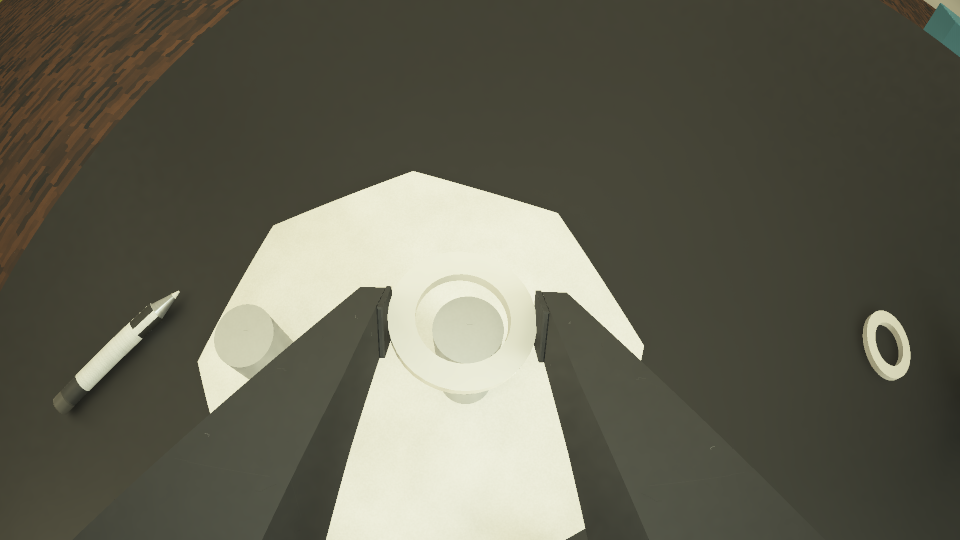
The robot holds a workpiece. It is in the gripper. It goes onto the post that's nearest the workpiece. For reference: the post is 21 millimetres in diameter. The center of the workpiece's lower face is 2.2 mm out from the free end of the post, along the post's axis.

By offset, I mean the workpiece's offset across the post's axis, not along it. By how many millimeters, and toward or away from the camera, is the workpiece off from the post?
1.1 mm away from the camera.

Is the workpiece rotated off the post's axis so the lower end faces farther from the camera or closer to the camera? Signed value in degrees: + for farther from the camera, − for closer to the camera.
0

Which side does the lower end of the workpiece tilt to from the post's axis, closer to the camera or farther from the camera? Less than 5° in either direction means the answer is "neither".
neither

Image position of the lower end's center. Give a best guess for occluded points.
(461, 322)

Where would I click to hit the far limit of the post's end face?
(469, 296)

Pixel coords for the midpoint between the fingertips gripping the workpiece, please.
(462, 311)

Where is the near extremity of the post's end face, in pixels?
(466, 363)

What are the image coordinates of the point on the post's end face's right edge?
(503, 330)

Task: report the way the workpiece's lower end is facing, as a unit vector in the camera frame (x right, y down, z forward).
[-0.13, 0.46, 0.88]

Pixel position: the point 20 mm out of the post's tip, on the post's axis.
(469, 301)

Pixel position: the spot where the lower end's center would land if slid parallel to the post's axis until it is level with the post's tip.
(461, 325)

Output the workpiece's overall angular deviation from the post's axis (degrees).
6°
